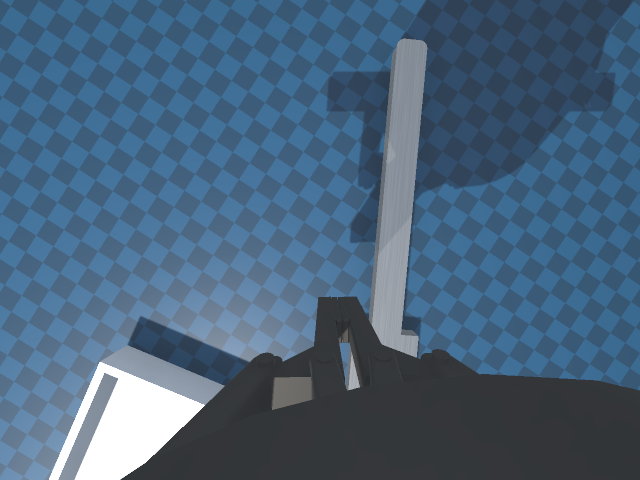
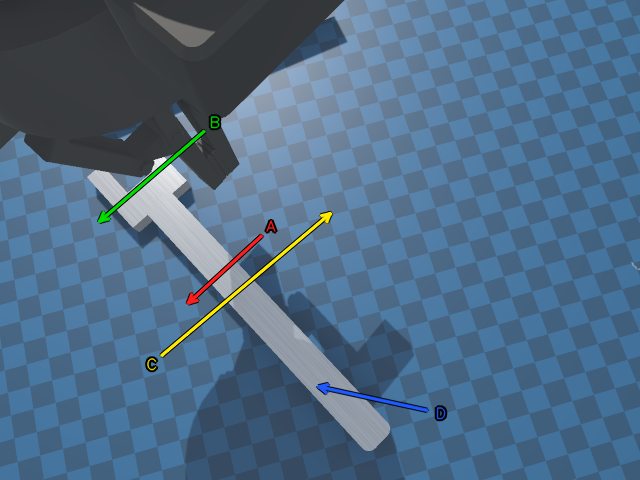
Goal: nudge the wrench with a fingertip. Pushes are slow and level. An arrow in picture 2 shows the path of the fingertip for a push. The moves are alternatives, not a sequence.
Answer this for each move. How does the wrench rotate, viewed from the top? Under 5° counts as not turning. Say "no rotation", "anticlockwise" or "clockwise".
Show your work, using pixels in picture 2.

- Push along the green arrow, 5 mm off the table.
Center of mass: (228, 277)
Path: (203, 131) to (100, 221)
Looking along the push, its line passes 65 mm right of the center of mass.
Pushing on the right turns it counterclockwise.
Answer: anticlockwise

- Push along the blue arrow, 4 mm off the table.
Center of mass: (228, 277)
Path: (426, 410) to (319, 386)
Looking along the push, its line passes 41 mm left of the center of mass.
Pushing on the left turns it clockwise.
Answer: clockwise
